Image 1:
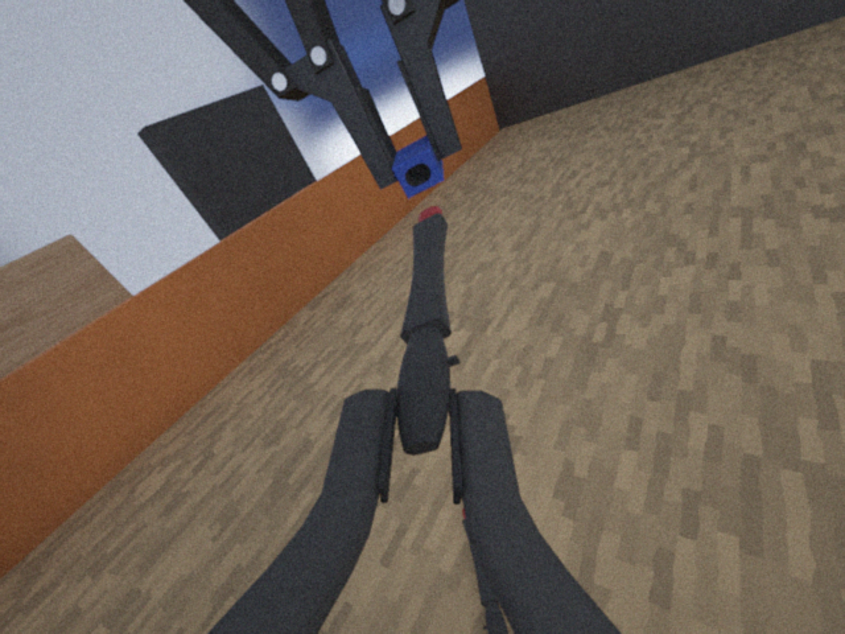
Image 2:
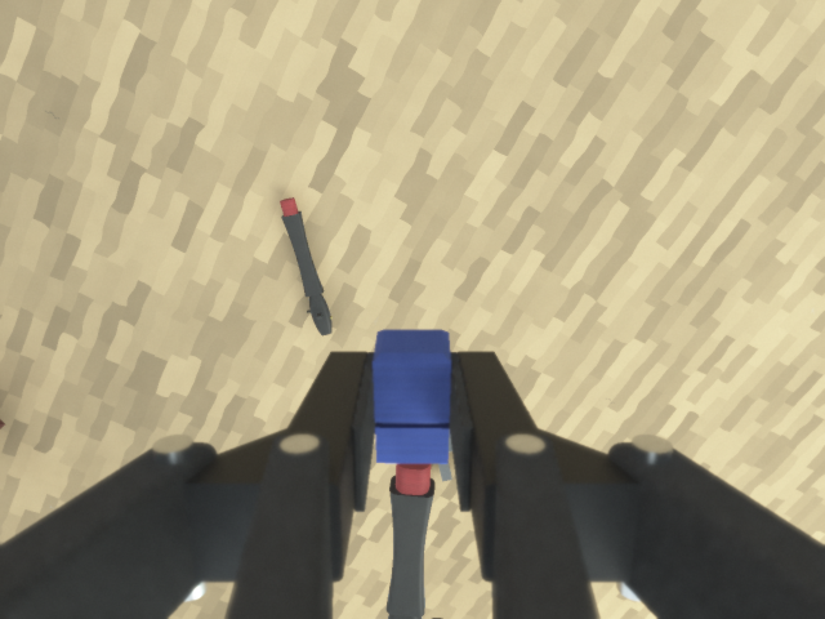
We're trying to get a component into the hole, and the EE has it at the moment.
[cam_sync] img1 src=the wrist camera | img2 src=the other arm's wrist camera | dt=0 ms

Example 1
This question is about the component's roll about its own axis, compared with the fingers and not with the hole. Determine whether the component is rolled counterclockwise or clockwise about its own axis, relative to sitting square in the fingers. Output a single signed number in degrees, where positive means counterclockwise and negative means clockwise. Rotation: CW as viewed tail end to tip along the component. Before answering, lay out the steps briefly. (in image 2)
Across its tip, its midline runs from [396, 459] to [431, 462]
Square in the fingers, that would run from [397, 466] to [429, 456]
So it's rolled about 30° counterclockwise
Final answer: 30
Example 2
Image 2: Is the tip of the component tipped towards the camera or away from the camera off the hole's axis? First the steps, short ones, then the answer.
Tip at [413, 461]
50 mm back along its center line: [406, 599]
If it were straight, that would be at [414, 610]
The difference has a component of 10.9 px away from the camera
At about 3.43 px/mm, that's 10.9 / 3.43 = 3.2 mm
Its tail end leans asin(3.2 / 50) = 4° that way, so its tip points towards the camera
Final answer: Towards
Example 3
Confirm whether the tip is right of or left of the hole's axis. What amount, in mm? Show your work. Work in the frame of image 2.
Tip at [413, 461], hole at [412, 446]
Gap along the axis ≈ 12.2 mm
Pushed straight in, it lands at [413, 416]
Its miss has a component of 0.8 px right
Scale that way ≈ 4.88 px/mm
Offset = 0.8 / 4.88 = 0.2 mm
Final answer: Right, 0.2 mm
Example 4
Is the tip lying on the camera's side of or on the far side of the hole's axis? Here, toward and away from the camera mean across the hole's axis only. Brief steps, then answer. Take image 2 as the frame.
Image 2: tip at [413, 461], hole at [412, 446]
Image 1: tip at [430, 215], hole at [418, 175]
Let g be the gap along the axis, d the offset away from image 2's camera, and s the offset to the right in image 2
s ≈ 0.2 mm
In image 2 it looks 3.3 mm out along the axis: 0.77 g - 0.64 d = 3.3
In image 1 it looks 11.1 mm out along the axis: 0.29 g + 0.8 d - 0.52 s = 11.1
Solving: g = 12.2 mm, d = 9.6 mm
Final answer: Far side
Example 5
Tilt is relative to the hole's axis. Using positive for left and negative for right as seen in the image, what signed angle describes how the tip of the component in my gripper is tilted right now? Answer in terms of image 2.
-2°
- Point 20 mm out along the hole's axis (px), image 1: [415, 197]
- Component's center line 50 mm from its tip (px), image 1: [425, 325]
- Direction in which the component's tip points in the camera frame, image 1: [0.04, -0.67, 0.74]
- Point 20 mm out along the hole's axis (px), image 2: [413, 519]
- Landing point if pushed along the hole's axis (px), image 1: [430, 200]
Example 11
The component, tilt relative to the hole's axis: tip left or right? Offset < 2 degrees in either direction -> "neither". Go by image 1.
neither
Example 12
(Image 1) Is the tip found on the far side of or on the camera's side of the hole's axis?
Far side
